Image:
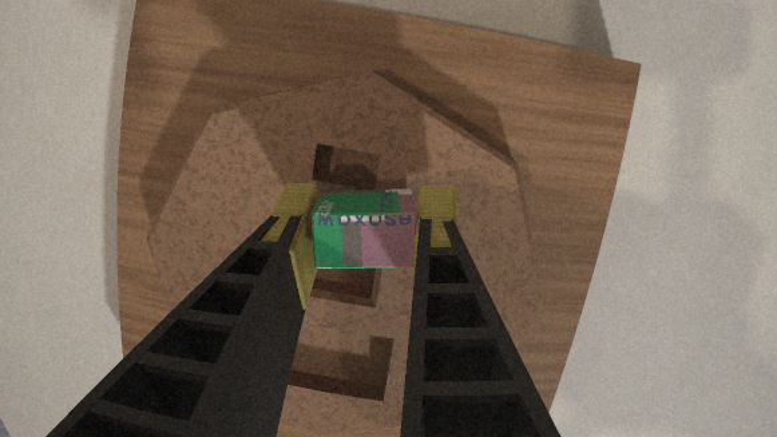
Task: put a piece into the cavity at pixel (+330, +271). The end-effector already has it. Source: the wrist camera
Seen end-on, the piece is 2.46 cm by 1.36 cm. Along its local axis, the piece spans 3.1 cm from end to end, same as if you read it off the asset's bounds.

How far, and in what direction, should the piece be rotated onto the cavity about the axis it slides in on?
10 degrees clockwise
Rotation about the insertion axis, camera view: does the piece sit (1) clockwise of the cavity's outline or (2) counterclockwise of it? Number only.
2
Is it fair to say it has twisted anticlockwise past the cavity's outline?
Yes
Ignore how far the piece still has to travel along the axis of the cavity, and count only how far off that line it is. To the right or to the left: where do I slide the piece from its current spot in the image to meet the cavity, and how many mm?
To the left, 5.5 mm
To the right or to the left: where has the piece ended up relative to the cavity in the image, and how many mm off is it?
To the right, 5.5 mm
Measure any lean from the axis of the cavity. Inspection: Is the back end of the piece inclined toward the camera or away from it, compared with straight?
The back end is inclined 5° toward the camera.
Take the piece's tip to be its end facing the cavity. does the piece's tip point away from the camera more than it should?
yes
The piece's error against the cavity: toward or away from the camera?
Toward
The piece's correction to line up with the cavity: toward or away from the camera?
Away
